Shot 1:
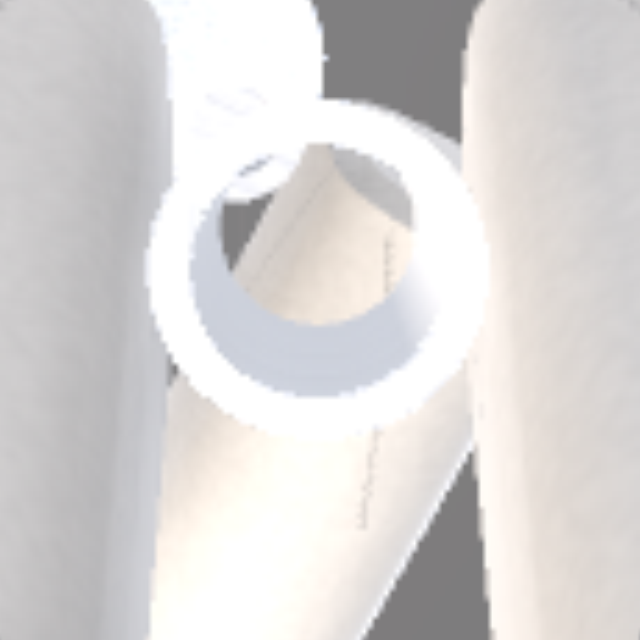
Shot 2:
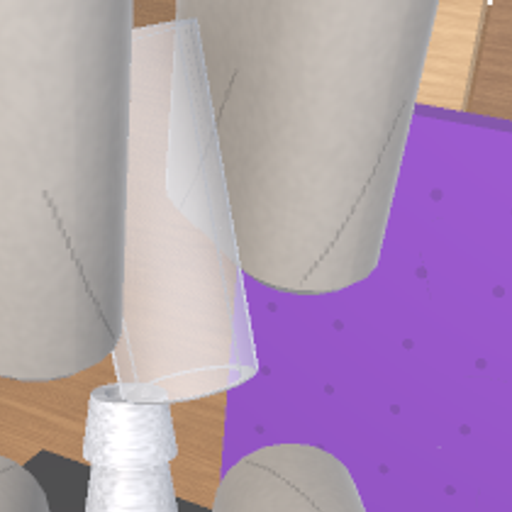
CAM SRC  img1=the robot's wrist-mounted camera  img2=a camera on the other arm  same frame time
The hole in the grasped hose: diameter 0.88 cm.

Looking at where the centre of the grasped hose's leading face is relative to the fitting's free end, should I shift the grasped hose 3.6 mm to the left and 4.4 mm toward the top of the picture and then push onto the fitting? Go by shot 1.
Not yet. Swing the grasped hose's rear end 9° to the right and 8° toward the bottom of the picture, pivoting on its leading end. Then make that move, and push it straight on.
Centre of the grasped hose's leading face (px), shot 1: (318, 227)
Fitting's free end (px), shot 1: (235, 130)
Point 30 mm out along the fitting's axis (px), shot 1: (341, 266)
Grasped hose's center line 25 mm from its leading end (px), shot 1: (318, 267)
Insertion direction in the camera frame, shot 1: [-0.17, -0.17, 0.97]
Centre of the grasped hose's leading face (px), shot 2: (189, 384)
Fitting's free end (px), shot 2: (128, 392)
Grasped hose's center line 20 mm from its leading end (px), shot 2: (139, 131)
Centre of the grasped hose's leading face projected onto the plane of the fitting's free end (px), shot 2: (189, 398)
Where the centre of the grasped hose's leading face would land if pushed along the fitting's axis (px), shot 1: (313, 222)
